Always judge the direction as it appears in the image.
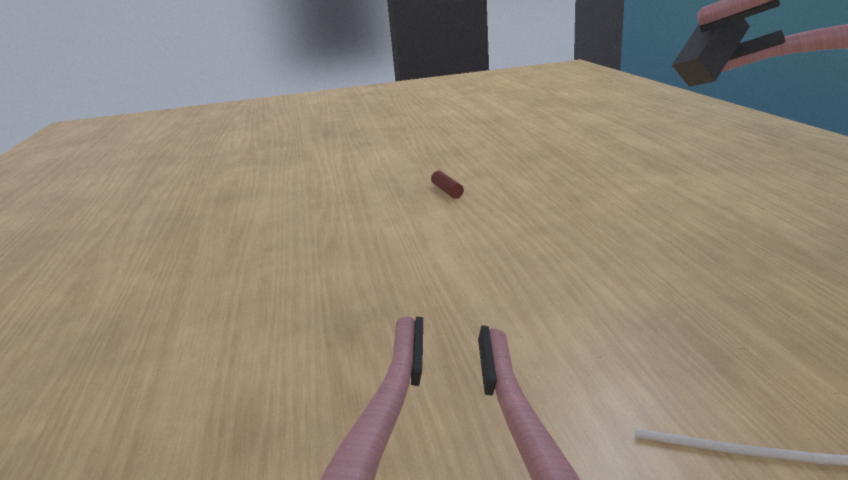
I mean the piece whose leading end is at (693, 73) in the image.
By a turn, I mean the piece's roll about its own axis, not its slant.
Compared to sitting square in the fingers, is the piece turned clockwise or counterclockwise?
counterclockwise
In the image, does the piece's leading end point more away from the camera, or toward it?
toward
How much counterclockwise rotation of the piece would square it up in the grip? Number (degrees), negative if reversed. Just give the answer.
-22
